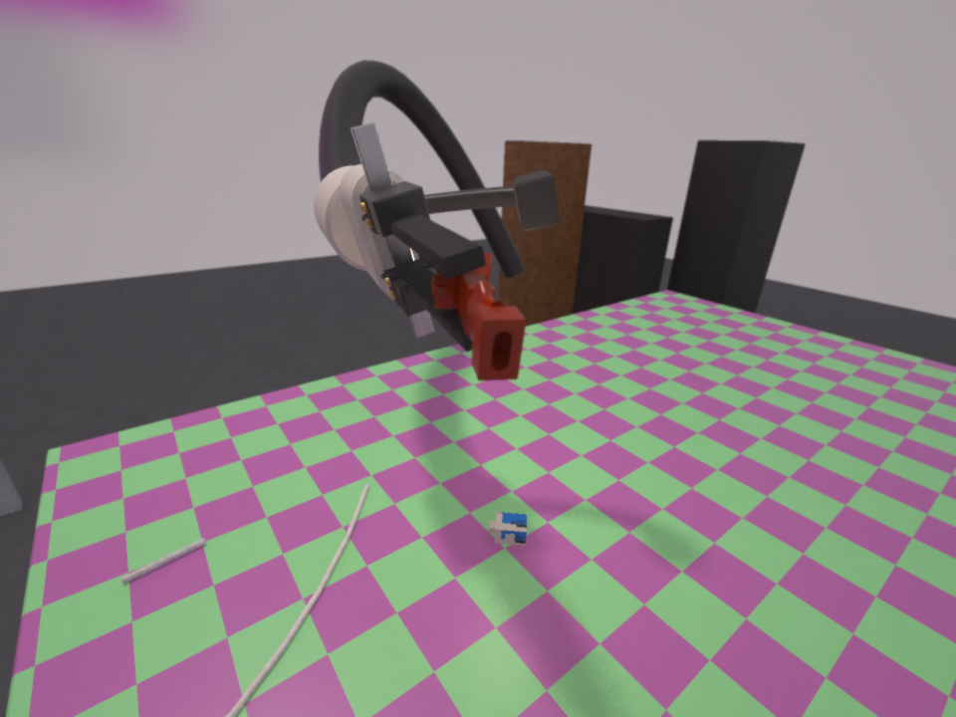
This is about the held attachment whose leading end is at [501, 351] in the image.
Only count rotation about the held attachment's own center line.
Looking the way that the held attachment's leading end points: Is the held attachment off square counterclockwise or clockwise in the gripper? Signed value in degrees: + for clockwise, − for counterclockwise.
-17
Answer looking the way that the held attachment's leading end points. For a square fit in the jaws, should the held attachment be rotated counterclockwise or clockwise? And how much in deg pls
17 degrees clockwise
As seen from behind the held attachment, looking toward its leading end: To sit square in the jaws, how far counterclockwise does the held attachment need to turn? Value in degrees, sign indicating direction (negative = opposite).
-17
